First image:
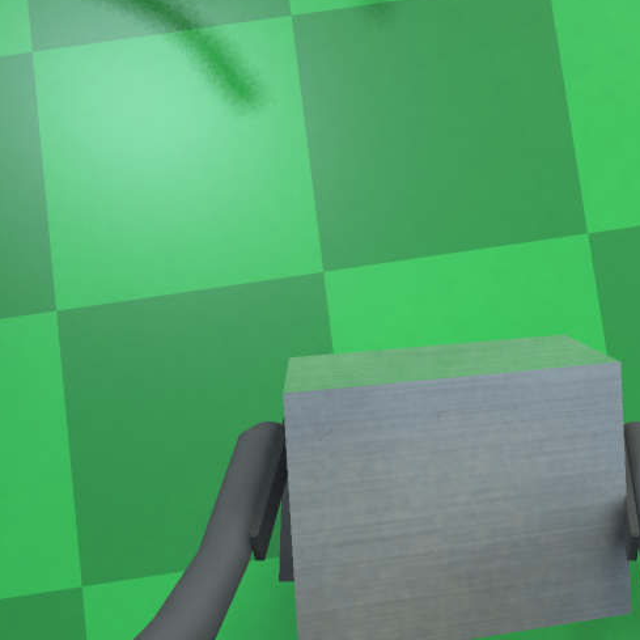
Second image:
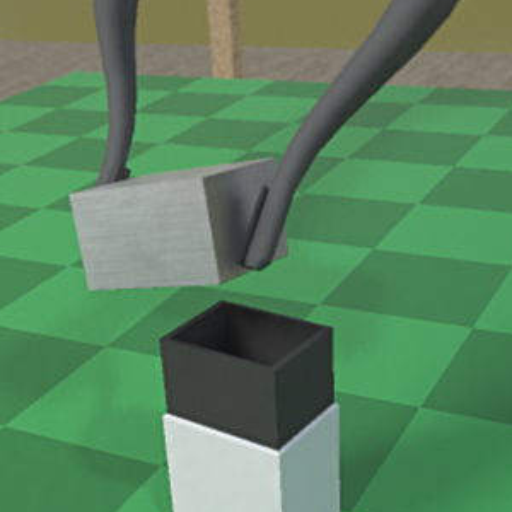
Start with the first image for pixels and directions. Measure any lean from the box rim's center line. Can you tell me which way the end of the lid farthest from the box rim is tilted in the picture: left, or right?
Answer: Right

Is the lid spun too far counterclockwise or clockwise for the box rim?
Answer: Counterclockwise

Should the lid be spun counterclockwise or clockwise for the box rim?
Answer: Clockwise

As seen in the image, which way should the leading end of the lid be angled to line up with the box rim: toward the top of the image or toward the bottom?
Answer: bottom

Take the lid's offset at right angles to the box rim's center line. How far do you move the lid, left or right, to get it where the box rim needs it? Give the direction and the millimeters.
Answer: 8.0 mm left

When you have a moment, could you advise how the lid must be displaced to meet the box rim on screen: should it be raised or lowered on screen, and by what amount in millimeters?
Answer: Lowered, 8.8 mm

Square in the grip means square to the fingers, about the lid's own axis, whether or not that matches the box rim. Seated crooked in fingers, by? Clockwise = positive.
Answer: -3°
